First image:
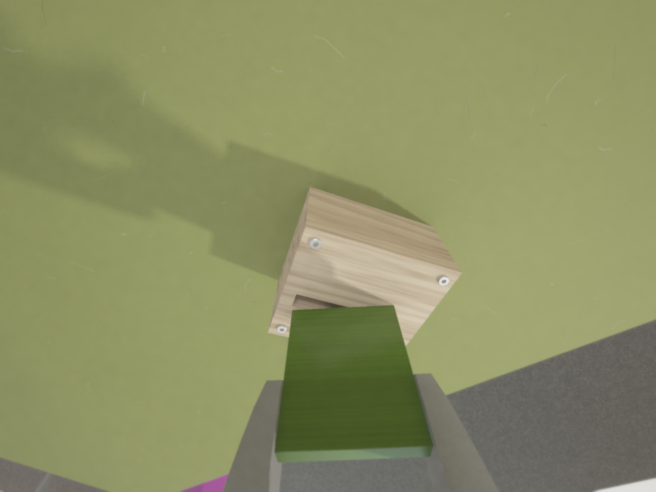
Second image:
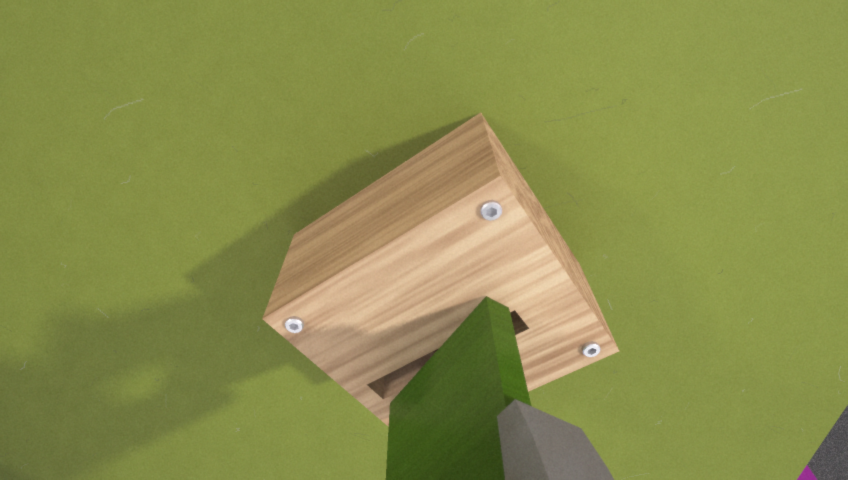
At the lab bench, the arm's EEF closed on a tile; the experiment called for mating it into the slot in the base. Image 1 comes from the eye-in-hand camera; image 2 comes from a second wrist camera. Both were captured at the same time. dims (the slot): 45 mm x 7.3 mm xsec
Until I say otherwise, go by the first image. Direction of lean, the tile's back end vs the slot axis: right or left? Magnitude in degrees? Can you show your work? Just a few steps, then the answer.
Leading end at [343, 312]
50 mm back along its center line: [352, 436]
If it were straight, that would be at [352, 436]
The difference has a component of 0.0 px right
At about 3.35 px/mm, that's 0.0 / 3.35 = 0.0 mm
Its back end leans asin(0.0 / 50) = 0° that way
Answer: 0°

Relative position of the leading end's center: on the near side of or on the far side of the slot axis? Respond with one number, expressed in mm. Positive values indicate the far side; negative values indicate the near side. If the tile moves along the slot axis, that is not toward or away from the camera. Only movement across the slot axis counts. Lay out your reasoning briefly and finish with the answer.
The first image: leading end at [343, 312], slot at [342, 312]
The second image: leading end at [445, 358], slot at [444, 357]
Let g be the gap along the axis, d the offset away from the first image's camera, and s the offset to the right in the first image
s ≈ 0.1 mm
In the first image it looks 0.2 mm out along the axis: 0.72 g + 0.69 d = 0.2
In the second image it looks 0.1 mm across the axis (right is positive): 0.82 d + 0.57 s = 0.1
Solving: g = 0.2 mm, d = 0.1 mm
Answer: 0.1

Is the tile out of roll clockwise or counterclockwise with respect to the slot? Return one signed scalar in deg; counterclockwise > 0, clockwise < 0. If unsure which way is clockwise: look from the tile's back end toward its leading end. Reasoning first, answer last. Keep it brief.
Across its leading end, its midline runs from [293, 315] to [393, 310]
Matched to the slot, that would run from [294, 300] to [388, 323]
So it's rolled about 23° counterclockwise
Answer: 23
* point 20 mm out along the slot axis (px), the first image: [345, 350]
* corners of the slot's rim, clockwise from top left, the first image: [296, 294], [392, 318], [385, 328], [291, 305]
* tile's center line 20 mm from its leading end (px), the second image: [449, 425]
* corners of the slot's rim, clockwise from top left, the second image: [366, 384], [514, 310], [529, 328], [383, 399]
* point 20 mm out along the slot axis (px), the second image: [448, 424]
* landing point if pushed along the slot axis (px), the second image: [445, 357]
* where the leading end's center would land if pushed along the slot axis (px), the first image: [343, 312]
